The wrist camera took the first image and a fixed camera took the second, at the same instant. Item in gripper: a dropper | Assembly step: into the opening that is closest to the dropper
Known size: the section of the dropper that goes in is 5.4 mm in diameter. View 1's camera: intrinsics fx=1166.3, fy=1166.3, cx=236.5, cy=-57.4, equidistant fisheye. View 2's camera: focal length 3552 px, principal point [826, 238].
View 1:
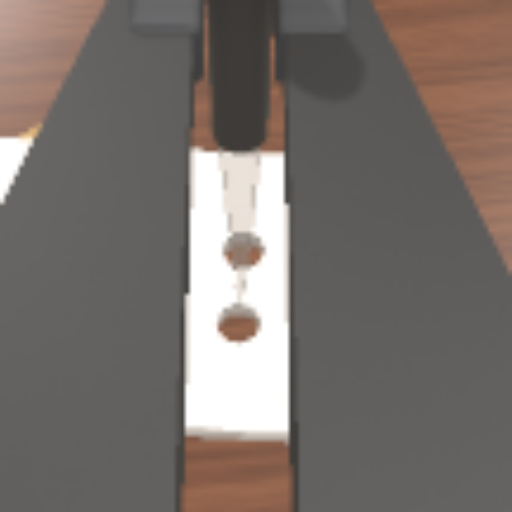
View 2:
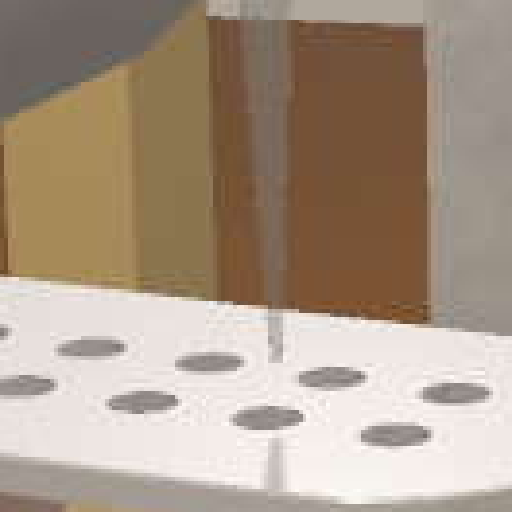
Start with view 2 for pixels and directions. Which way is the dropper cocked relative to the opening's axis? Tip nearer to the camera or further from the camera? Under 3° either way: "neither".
neither

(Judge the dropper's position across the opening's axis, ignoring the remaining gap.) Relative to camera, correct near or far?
Near

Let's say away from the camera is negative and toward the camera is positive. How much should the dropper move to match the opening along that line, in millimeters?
+1 mm
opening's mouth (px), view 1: [238, 323]
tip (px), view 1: [240, 299]
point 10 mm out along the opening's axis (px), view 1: [238, 293]
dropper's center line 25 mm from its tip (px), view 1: [240, 213]
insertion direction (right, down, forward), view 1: [0.00, 0.70, 0.71]
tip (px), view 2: [276, 362]
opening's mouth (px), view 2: [267, 418]
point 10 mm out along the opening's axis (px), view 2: [264, 313]
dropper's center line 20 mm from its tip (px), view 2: [269, 150]
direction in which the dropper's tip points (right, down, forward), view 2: [-0.01, 0.96, 0.27]
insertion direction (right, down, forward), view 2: [-0.01, 0.96, 0.27]
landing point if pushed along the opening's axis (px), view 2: [277, 413]
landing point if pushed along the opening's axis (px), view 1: [240, 314]

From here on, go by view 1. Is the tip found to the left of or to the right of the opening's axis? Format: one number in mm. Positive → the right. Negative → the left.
0

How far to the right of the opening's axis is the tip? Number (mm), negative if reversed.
0
